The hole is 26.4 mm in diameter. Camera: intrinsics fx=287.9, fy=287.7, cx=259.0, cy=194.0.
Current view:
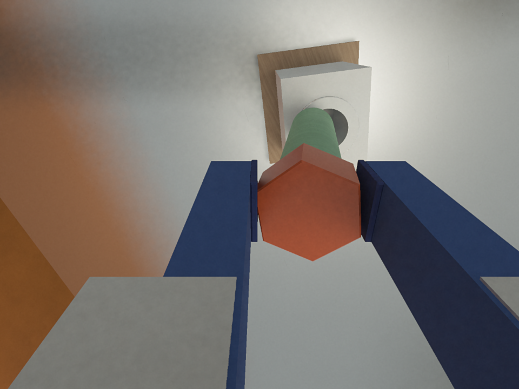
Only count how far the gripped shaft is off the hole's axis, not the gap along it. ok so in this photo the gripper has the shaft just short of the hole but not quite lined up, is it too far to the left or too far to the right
too far to the left

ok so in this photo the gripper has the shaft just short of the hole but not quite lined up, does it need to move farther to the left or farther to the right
farther to the right

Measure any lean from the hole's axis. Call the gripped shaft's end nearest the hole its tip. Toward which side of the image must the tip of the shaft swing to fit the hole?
Left

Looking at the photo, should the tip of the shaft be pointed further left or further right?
It should be pointed further left.

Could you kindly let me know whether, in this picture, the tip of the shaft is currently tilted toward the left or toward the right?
The tip is tilted toward the right.

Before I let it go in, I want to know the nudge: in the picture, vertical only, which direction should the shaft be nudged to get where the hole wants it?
Down

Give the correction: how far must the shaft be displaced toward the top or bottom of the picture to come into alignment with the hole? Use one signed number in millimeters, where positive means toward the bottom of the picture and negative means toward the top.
+2 mm
